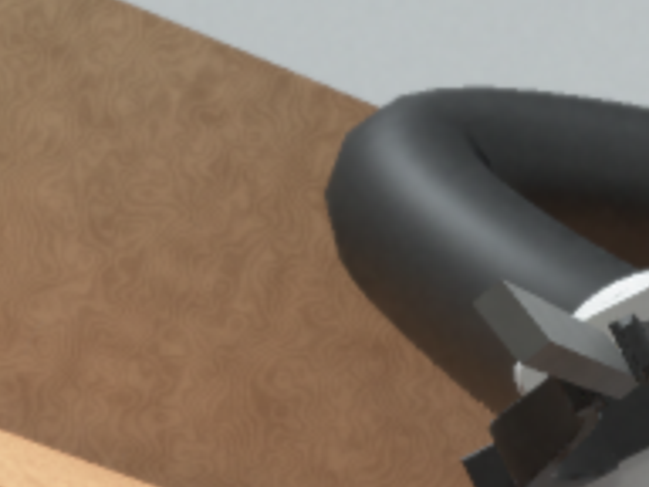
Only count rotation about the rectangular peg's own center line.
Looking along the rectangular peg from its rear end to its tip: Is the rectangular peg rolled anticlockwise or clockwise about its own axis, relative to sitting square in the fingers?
Clockwise
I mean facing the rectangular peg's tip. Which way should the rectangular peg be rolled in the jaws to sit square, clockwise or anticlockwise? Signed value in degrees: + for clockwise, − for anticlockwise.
+12
